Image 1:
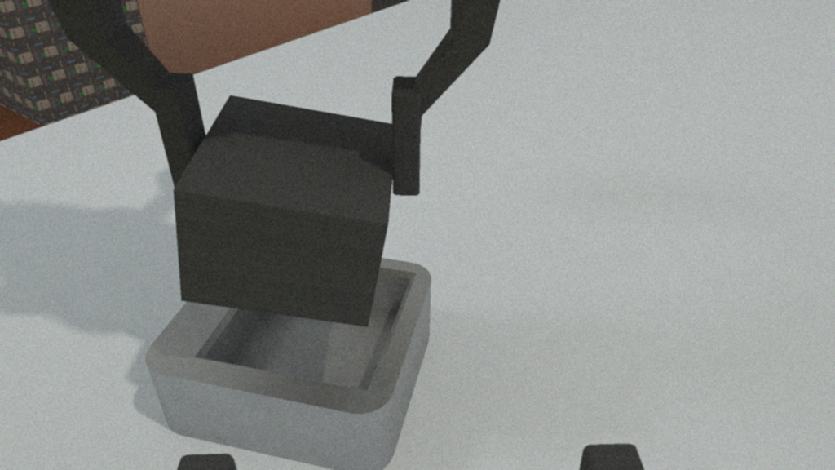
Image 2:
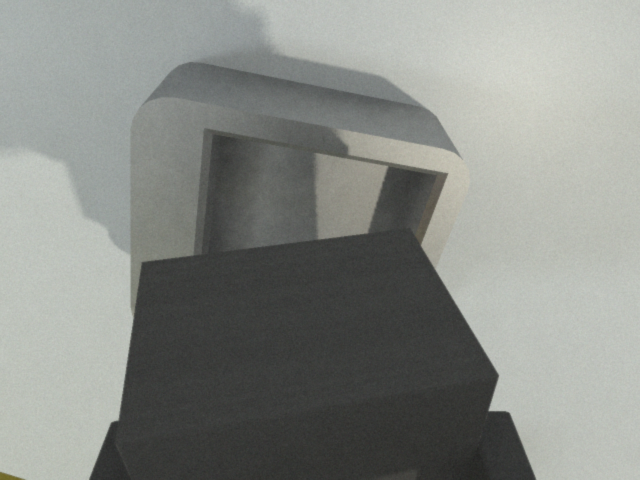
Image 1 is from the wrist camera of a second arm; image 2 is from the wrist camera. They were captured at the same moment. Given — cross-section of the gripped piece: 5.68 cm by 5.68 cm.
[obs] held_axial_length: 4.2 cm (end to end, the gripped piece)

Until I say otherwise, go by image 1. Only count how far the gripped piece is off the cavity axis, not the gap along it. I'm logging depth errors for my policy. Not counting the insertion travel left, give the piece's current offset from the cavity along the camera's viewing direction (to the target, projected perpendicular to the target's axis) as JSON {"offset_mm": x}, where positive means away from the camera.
{"offset_mm": -3}

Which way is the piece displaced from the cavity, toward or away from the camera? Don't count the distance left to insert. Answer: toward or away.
toward

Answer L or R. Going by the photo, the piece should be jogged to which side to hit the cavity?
R

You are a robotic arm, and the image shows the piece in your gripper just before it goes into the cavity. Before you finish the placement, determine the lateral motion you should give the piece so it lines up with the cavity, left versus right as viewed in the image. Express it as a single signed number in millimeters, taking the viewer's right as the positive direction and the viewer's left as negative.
+5 mm

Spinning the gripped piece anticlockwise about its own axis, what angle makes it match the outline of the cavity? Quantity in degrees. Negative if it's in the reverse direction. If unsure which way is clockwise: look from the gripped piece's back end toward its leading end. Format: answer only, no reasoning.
-13

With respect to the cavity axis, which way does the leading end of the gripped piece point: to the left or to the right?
left

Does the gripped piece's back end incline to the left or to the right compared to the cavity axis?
right

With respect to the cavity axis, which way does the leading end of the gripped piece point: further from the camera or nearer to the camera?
further

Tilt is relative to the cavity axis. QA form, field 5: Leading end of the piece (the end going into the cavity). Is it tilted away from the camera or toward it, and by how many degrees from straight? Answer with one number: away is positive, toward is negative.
5°

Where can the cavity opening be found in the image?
(314, 311)

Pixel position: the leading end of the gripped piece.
(292, 255)

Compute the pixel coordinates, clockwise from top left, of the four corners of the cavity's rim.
(274, 253), (410, 275), (367, 386), (202, 354)

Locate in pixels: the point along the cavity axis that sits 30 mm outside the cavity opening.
(307, 247)

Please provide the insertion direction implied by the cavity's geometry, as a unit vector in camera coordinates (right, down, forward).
[-0.01, 0.82, 0.58]

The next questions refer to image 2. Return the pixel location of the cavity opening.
(306, 252)

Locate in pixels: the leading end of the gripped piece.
(287, 336)

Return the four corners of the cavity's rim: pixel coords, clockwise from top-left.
(211, 137), (438, 178), (378, 339), (195, 313)

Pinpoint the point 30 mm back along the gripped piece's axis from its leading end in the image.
(309, 448)

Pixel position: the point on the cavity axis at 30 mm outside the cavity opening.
(305, 323)

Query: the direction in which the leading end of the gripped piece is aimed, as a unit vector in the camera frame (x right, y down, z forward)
[-0.19, -0.57, 0.80]

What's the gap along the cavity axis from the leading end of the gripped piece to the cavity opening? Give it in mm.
30 mm

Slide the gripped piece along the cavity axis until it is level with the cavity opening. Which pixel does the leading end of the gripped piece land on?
(291, 264)

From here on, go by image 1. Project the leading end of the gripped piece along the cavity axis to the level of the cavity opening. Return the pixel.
(301, 319)
